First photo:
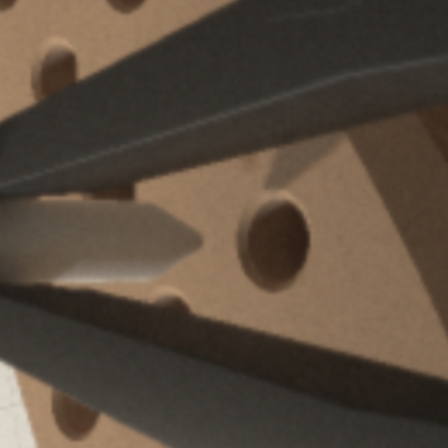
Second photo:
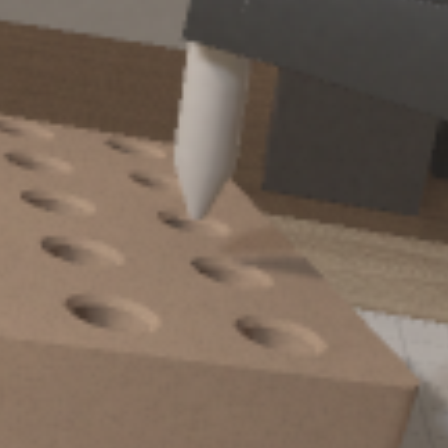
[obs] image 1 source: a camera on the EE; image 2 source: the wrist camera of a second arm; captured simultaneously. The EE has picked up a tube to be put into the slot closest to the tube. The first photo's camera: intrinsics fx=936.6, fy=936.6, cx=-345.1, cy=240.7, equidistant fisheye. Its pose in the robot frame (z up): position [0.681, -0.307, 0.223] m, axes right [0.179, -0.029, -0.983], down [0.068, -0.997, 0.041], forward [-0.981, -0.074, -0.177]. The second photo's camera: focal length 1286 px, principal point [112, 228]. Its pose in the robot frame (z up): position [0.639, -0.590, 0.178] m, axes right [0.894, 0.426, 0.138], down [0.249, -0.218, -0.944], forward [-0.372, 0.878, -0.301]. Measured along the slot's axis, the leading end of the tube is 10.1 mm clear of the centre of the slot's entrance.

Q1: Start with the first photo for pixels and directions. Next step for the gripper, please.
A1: Swing the tube's back end 6 degrees towards the camera, pivoting on its leading end. Move the tube 11.2 mm towards the camera. Then push it straight in.
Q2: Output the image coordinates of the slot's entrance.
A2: [272, 240]
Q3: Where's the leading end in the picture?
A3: [197, 240]
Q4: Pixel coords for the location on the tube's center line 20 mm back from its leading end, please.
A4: [116, 241]
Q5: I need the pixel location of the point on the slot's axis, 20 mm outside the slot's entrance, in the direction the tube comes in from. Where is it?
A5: [205, 240]
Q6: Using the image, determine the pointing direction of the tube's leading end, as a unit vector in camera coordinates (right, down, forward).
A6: [0.99, 0.00, 0.14]
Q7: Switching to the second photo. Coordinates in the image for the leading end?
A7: [196, 217]
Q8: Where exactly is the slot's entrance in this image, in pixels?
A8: [232, 272]
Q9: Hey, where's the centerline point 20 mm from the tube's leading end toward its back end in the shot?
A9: [209, 132]
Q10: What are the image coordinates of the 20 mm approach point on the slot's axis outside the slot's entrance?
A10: [253, 190]
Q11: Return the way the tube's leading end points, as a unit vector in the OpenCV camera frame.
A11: [-0.12, 0.96, 0.25]
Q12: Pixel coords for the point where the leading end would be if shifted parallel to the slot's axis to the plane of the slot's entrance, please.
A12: [187, 258]
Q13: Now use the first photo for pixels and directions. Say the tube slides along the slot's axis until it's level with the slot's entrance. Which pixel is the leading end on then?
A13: [230, 240]
